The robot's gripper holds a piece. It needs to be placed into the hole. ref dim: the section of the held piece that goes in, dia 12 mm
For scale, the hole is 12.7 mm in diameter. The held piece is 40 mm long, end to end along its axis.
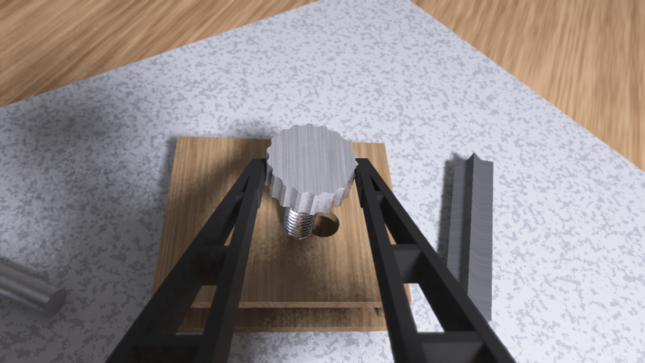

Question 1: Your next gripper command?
Tilt the piece's rear end 3 deg left, pivoting on its leading end. Move the piece 9 mm right and 4 mm away from the camera. Then slide it straight in.
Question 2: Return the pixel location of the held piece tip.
(297, 226)
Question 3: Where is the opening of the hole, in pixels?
(322, 223)
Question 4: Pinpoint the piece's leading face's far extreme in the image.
(299, 214)
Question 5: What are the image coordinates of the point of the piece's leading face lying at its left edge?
(282, 224)
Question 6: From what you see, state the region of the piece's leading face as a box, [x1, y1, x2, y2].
[282, 213, 312, 240]
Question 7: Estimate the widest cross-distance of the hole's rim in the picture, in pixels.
34 px
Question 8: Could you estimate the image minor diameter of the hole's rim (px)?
28 px
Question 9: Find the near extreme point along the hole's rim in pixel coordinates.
(320, 237)
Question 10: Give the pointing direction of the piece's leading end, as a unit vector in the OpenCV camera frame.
[-0.16, 0.60, 0.78]
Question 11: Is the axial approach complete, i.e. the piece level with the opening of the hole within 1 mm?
yes
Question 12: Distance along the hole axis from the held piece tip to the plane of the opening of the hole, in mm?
0 mm
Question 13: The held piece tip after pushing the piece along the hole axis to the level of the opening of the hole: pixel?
(297, 227)
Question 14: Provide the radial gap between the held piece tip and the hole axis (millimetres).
10 mm
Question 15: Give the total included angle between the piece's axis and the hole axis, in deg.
3 deg
